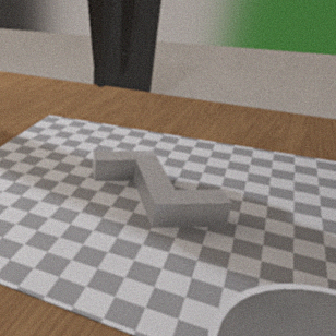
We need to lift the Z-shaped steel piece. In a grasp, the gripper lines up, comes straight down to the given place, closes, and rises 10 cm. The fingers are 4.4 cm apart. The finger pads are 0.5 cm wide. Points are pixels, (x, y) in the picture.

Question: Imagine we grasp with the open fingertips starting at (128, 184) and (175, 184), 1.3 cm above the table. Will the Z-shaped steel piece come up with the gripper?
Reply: Yes
